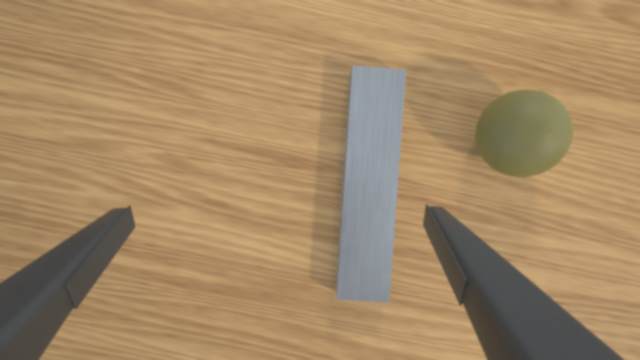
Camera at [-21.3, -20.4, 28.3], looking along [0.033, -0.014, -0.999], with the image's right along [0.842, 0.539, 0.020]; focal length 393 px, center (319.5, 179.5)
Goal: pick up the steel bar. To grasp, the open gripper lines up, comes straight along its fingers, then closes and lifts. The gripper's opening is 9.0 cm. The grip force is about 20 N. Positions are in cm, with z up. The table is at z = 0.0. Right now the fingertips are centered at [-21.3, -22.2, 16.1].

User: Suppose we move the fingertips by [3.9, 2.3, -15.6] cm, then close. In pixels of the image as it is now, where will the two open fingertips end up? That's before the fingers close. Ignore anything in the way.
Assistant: [298, 190] and [424, 190]

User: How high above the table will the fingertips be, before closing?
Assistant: 0.6 cm

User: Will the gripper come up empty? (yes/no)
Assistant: no
